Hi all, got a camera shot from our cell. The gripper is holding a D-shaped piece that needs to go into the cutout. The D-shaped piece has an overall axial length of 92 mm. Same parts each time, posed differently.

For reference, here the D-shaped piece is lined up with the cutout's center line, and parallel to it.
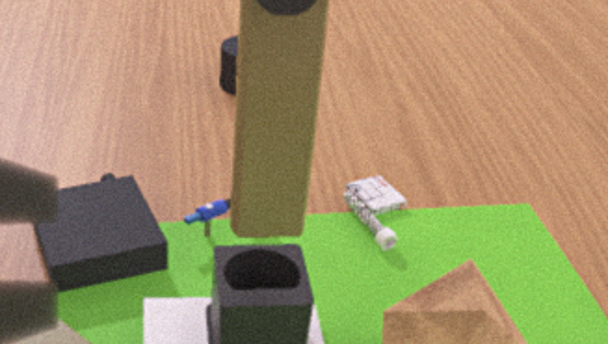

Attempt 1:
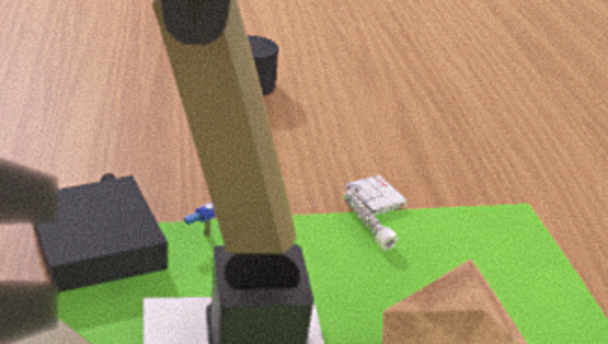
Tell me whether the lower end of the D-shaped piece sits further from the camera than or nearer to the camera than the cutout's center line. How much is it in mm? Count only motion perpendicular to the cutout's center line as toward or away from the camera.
3.2 mm further

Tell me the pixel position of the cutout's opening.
(262, 273)

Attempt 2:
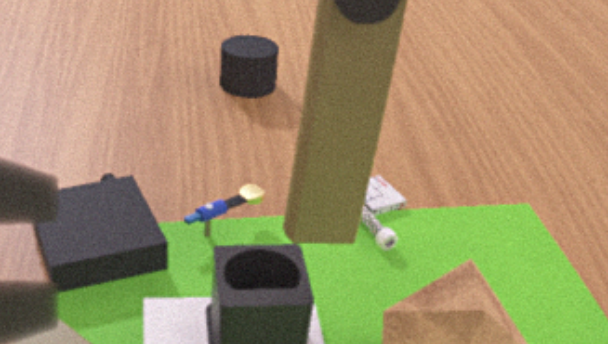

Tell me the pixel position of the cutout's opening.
(262, 273)

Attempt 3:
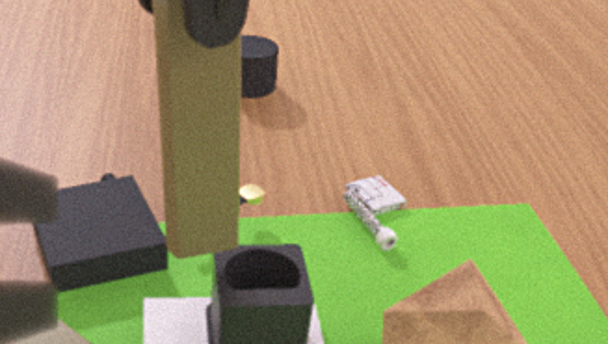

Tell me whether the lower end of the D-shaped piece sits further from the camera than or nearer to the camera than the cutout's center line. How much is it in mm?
2.8 mm further

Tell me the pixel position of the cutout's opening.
(262, 273)

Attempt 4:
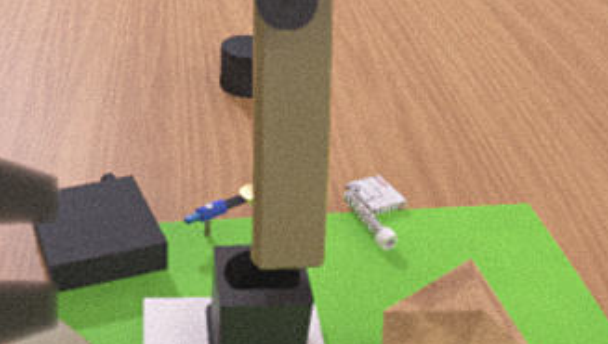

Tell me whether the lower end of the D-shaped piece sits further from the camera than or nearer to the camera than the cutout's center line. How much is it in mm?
2.5 mm nearer

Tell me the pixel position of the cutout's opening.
(262, 273)

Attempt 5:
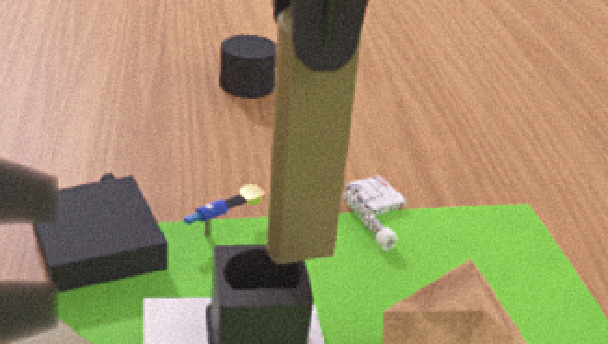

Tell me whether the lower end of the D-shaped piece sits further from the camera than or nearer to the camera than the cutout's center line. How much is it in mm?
14.9 mm further

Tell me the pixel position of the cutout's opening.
(262, 273)

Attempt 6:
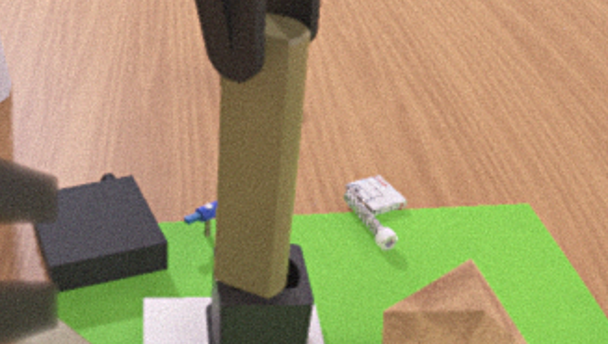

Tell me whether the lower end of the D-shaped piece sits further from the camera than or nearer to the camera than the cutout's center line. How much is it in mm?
4.7 mm nearer

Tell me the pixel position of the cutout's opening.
(262, 273)
